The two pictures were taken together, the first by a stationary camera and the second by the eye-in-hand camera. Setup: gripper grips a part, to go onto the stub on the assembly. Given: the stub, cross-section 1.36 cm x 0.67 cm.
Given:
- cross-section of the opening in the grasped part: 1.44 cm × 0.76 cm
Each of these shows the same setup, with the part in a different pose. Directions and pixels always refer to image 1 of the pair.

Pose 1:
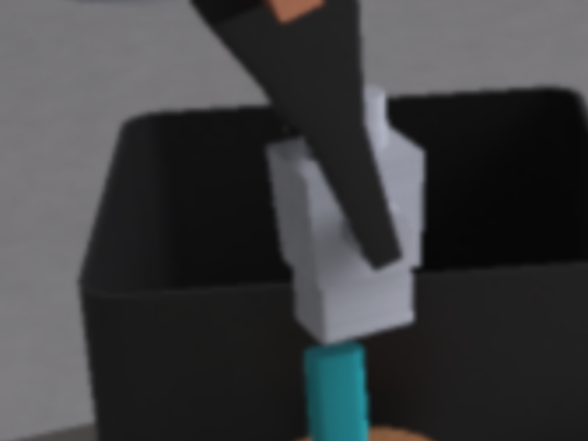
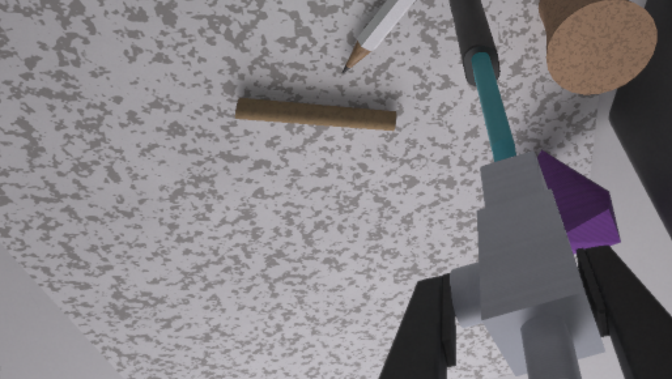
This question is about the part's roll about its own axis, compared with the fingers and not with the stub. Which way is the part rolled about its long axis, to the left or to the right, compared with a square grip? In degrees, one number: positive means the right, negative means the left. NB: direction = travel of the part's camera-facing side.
9

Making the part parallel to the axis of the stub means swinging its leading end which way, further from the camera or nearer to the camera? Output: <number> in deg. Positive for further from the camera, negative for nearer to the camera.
-3

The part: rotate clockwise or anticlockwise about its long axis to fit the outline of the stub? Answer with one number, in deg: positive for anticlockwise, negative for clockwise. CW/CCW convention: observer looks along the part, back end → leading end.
-9

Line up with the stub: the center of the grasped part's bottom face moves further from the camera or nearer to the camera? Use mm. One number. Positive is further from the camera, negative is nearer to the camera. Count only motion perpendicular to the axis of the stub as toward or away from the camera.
-3

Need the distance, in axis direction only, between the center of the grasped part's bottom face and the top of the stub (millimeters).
6 mm

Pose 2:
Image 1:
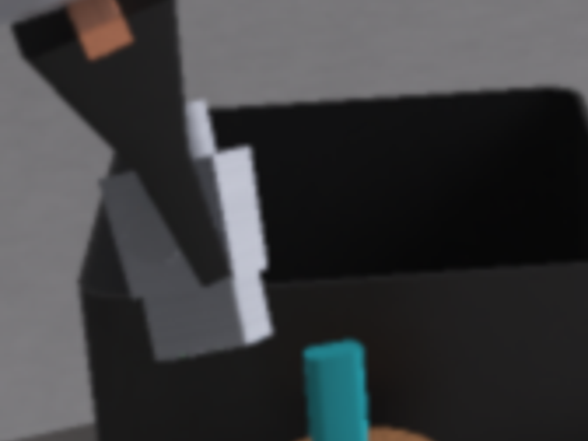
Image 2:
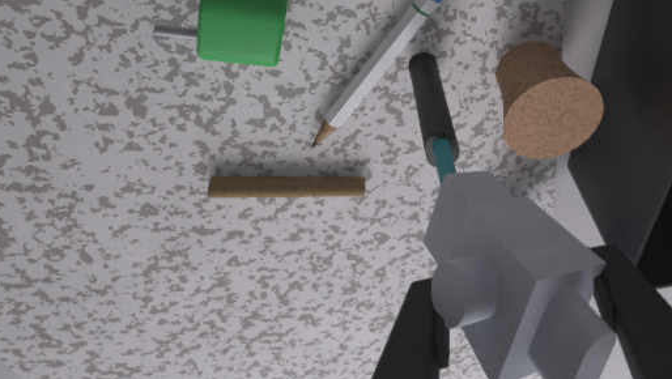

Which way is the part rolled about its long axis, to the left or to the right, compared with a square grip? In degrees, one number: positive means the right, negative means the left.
-30

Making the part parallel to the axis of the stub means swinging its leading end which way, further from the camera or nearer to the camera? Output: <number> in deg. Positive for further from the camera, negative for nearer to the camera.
19

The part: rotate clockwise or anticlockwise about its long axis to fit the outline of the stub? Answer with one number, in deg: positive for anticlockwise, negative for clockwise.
32

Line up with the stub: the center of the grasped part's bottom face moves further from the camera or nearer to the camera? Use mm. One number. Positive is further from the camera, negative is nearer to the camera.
4

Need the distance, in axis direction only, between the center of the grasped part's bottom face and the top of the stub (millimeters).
5 mm

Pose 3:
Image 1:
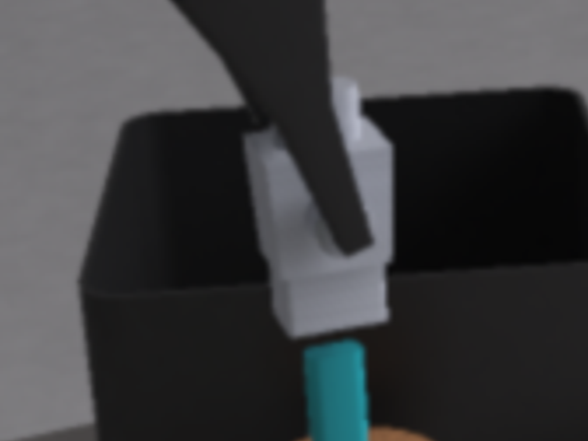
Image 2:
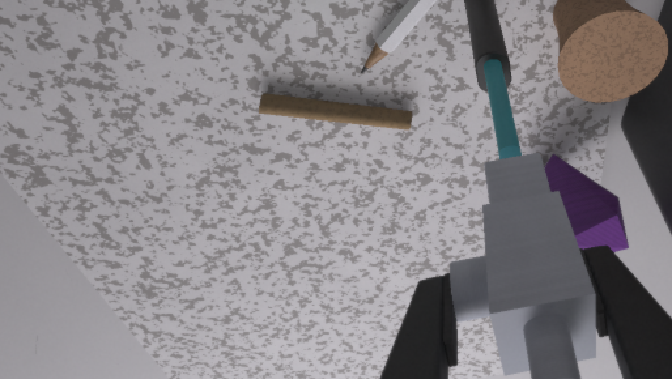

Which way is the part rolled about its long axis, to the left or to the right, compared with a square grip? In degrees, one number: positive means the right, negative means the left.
0

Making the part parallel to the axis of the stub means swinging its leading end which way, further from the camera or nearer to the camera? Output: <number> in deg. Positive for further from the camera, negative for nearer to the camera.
0

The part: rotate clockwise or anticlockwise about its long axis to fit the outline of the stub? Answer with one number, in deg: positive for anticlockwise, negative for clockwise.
0

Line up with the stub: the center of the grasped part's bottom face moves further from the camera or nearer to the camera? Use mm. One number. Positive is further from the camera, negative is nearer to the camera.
0

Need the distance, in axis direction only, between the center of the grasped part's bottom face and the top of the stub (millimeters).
9 mm

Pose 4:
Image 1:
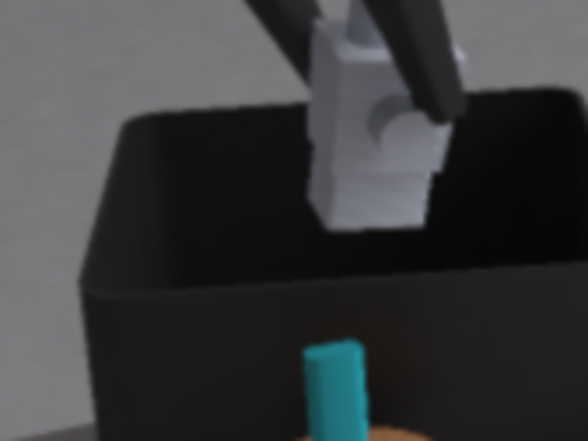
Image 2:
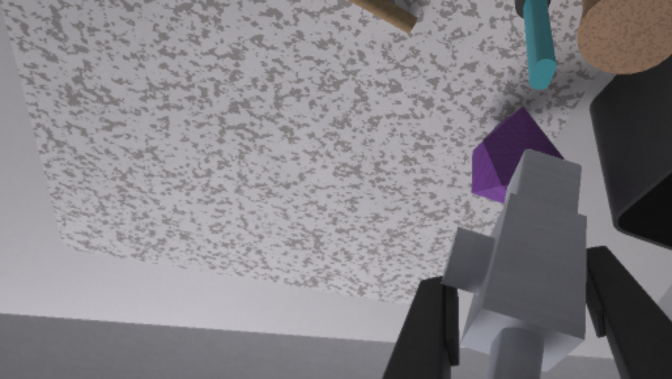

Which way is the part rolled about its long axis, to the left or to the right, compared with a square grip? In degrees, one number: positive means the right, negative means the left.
-18

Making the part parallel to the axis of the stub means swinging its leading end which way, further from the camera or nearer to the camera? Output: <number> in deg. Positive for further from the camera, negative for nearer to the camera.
-8

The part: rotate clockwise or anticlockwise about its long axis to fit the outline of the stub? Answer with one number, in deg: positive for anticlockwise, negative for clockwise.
-2

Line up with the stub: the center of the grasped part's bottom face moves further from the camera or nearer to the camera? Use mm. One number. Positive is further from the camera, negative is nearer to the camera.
-3

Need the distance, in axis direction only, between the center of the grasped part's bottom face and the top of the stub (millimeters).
33 mm

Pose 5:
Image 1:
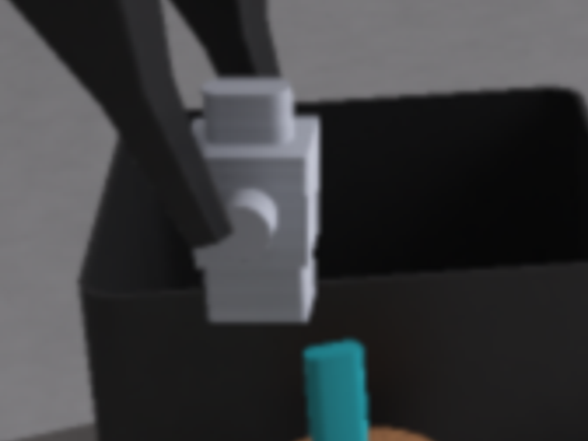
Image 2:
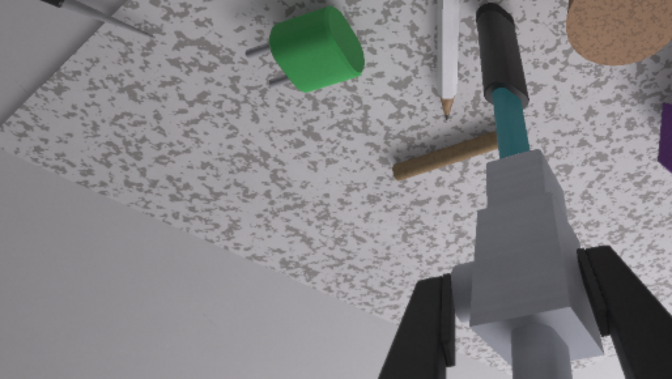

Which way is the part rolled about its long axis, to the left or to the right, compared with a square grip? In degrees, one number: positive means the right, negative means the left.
16

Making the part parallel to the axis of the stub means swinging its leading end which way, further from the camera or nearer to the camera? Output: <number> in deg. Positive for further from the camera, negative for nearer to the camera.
-4

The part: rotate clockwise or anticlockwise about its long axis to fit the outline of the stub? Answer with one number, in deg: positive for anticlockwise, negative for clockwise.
22

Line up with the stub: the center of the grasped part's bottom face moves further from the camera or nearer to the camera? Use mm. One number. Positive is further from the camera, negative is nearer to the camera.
-9

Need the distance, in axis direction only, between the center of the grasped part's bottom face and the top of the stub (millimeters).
9 mm

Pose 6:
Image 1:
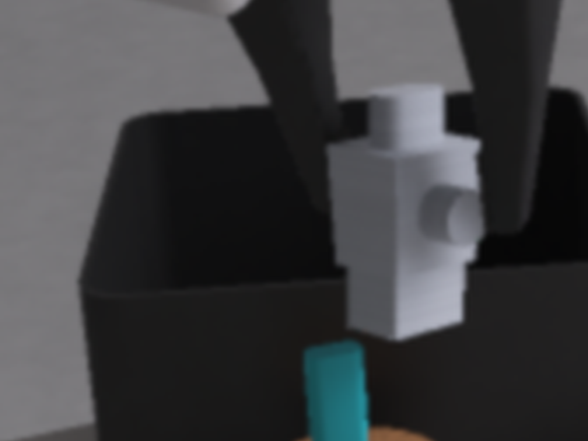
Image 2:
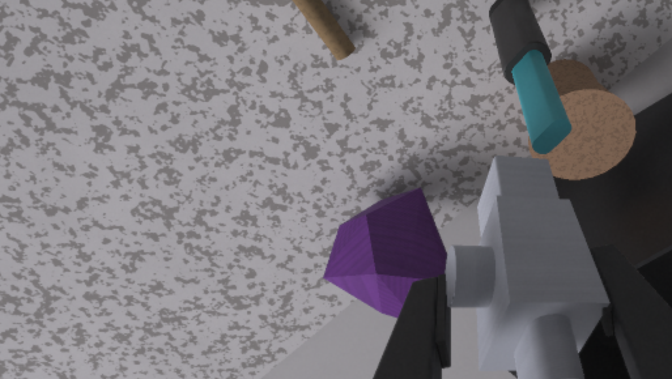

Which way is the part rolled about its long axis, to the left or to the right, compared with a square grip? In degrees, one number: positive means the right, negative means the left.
-20

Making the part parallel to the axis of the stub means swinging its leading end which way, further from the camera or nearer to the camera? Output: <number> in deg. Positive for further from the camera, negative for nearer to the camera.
8

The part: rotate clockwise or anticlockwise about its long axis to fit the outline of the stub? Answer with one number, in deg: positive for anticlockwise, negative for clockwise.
-28

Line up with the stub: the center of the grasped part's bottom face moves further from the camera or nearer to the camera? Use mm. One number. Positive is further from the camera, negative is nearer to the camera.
-4

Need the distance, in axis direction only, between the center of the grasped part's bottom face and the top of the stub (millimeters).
4 mm
